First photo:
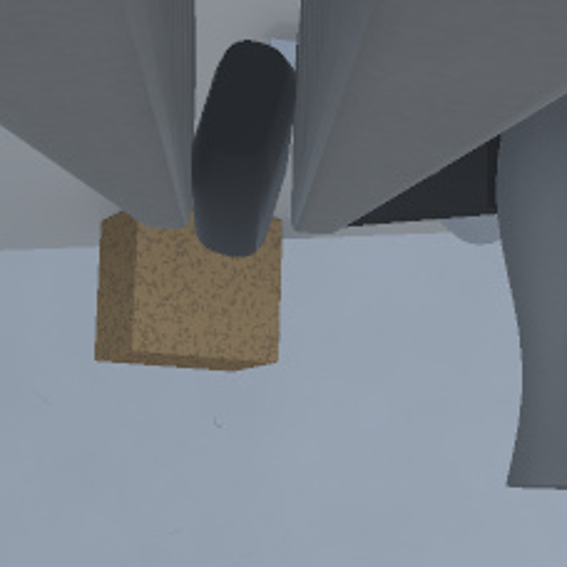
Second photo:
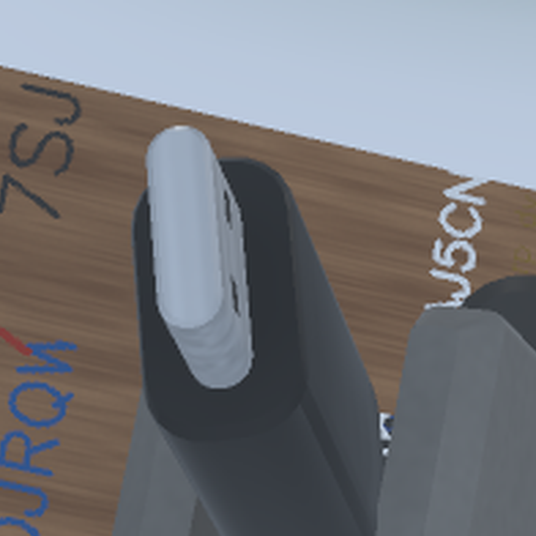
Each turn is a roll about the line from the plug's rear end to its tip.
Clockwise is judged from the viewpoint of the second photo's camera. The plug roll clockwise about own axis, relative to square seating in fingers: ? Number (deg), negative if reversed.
-14.9

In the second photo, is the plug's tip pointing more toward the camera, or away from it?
toward
